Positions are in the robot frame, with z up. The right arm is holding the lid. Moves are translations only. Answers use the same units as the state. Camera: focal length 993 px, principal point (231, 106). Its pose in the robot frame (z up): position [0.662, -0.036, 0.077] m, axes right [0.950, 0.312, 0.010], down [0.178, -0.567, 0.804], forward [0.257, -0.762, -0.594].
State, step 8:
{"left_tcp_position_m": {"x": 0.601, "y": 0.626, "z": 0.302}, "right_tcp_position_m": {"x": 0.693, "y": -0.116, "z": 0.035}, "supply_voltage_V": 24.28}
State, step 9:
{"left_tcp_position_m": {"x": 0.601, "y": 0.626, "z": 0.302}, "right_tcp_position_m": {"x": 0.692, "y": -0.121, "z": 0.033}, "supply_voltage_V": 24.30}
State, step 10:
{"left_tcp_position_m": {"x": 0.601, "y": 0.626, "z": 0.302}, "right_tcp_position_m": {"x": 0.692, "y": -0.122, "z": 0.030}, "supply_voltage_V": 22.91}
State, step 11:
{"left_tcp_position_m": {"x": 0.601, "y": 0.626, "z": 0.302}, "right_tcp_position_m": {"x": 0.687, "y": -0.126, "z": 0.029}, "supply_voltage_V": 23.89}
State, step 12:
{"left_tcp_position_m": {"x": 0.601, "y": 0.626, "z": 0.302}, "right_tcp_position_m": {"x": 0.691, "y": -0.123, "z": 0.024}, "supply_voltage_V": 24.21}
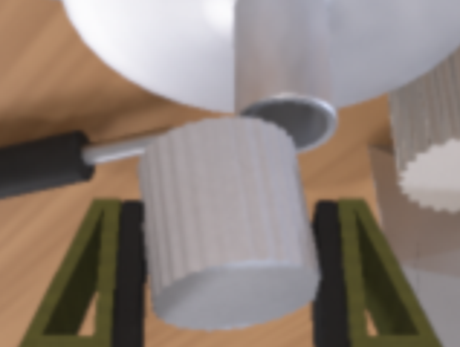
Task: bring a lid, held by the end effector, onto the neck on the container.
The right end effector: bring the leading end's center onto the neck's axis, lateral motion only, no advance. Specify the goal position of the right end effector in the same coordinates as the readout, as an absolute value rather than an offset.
{"x": 0.697, "y": -0.118, "z": 0.024}

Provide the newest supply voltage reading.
24.21 V

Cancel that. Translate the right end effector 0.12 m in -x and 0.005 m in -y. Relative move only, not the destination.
{"x": -0.120, "y": -0.005, "z": 0.000}

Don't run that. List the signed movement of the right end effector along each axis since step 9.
{"x": -0.001, "y": -0.002, "z": -0.009}
